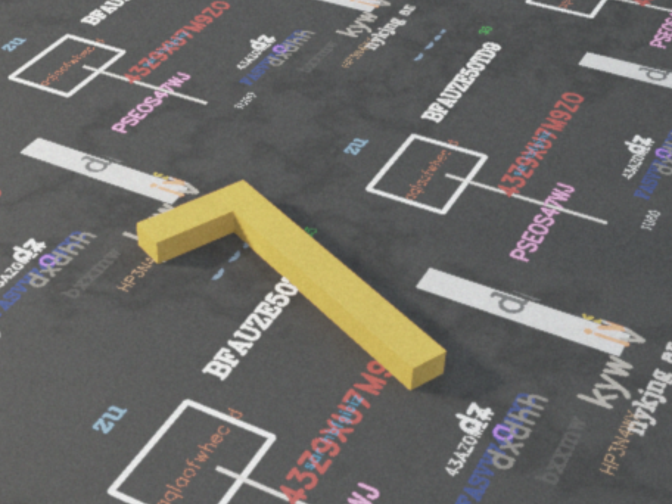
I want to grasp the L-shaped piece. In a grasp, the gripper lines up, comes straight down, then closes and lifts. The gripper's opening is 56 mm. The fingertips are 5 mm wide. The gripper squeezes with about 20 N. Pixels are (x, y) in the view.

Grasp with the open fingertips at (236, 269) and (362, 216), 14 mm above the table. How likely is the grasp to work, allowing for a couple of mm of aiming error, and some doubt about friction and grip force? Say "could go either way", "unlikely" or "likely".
unlikely
